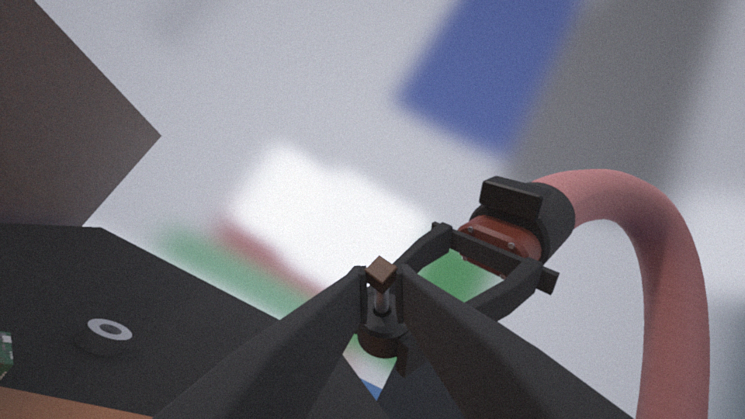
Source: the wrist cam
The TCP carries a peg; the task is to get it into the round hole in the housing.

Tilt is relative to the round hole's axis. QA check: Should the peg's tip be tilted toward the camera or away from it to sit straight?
The tip should be tilted 20° toward the camera.
